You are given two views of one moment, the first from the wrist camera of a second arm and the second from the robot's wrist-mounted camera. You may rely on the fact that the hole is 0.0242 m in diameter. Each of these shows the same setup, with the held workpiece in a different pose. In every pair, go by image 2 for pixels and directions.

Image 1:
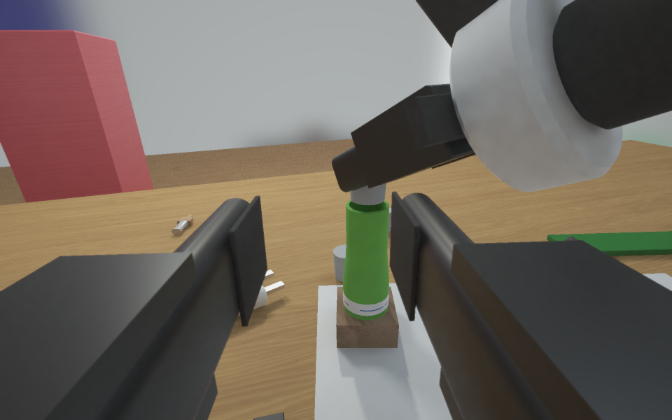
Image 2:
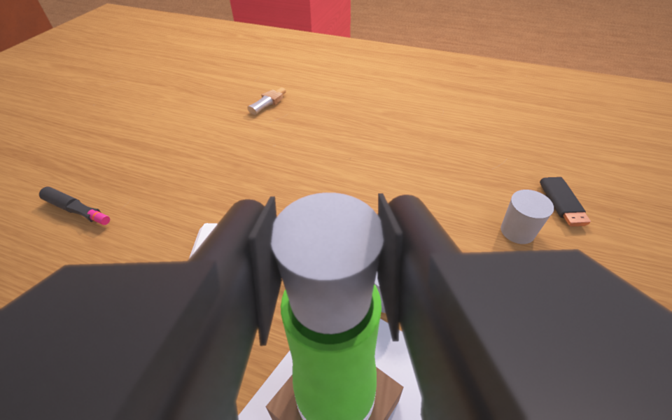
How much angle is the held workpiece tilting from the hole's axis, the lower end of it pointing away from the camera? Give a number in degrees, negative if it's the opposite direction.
0
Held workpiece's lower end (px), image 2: [330, 295]
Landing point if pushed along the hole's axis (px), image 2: [330, 302]

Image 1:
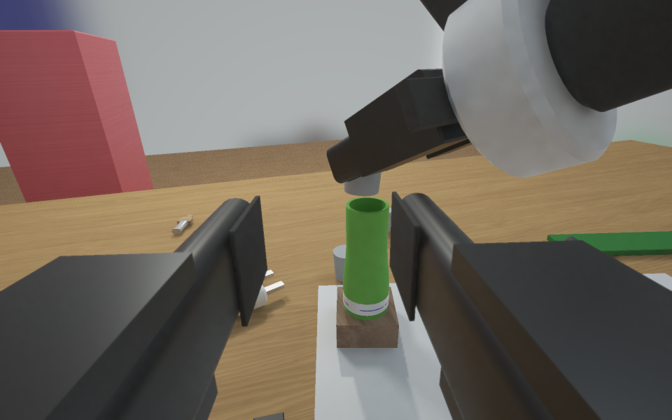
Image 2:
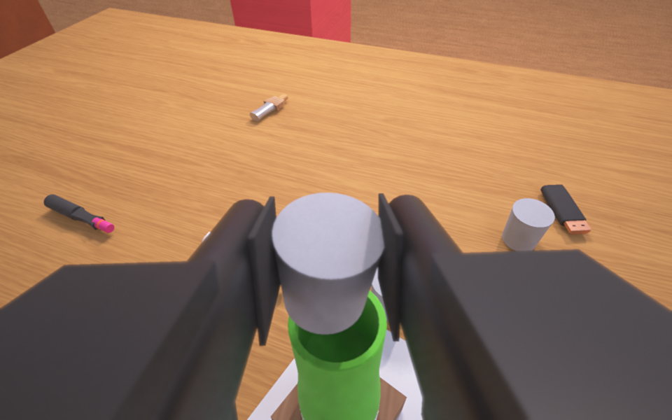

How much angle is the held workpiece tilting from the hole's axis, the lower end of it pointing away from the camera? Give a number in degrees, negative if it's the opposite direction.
-1
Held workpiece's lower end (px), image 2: [324, 296]
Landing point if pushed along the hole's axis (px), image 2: [325, 313]

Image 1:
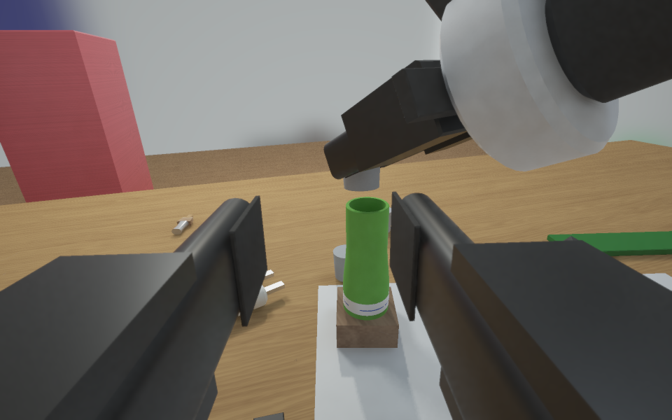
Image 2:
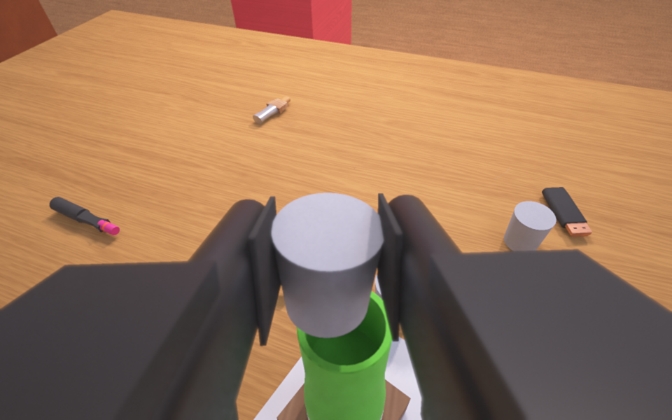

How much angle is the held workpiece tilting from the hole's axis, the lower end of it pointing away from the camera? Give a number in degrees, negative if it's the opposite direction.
-6
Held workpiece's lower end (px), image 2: [326, 300]
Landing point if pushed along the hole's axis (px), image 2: [328, 323]

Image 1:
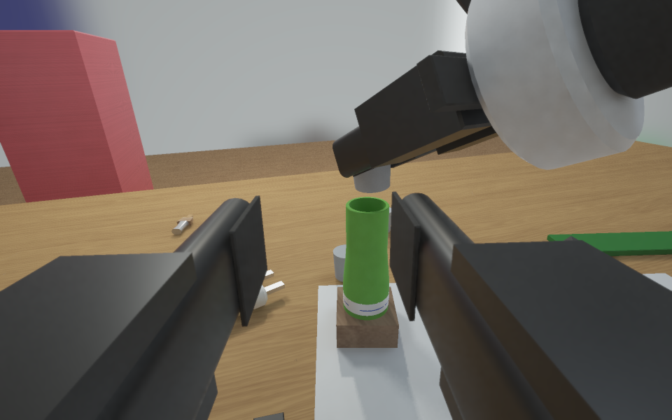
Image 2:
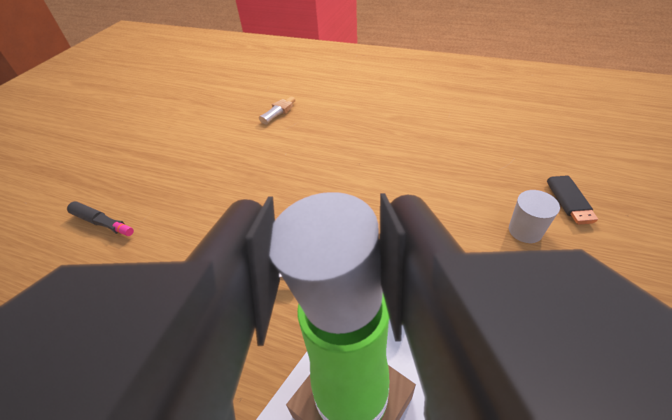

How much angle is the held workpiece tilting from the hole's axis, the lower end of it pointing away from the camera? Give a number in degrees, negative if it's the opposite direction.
-1
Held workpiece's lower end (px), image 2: [342, 294]
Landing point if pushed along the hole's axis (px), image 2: [344, 319]

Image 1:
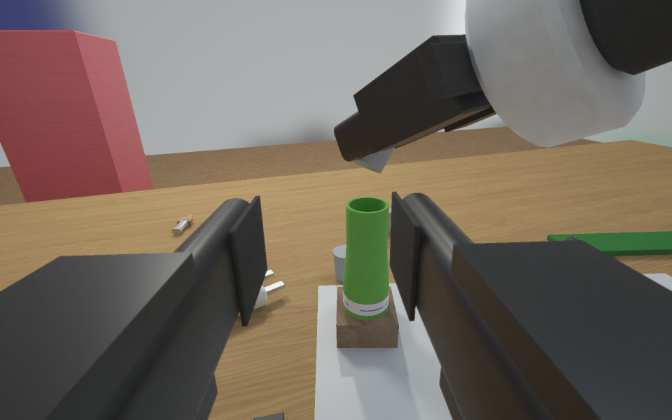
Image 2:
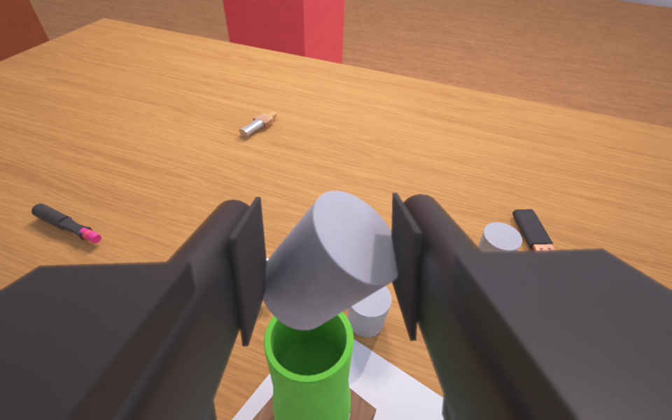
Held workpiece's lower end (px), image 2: [296, 289]
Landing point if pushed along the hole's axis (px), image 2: [300, 337]

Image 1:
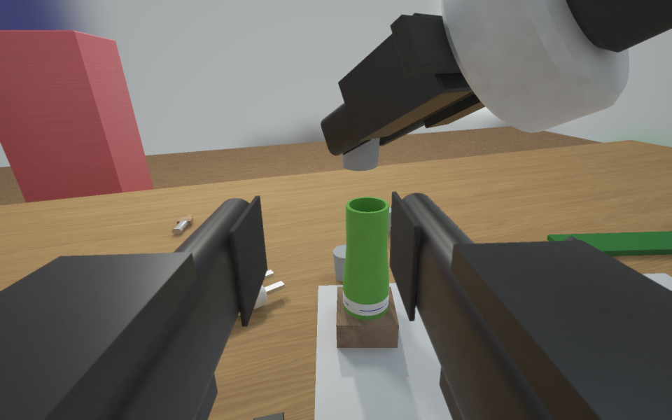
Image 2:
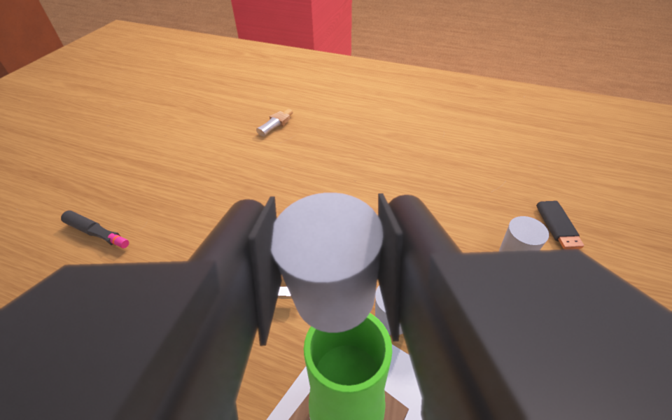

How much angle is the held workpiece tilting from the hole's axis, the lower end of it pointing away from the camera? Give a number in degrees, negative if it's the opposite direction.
2
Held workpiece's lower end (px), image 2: [334, 293]
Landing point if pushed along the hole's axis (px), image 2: [336, 336]
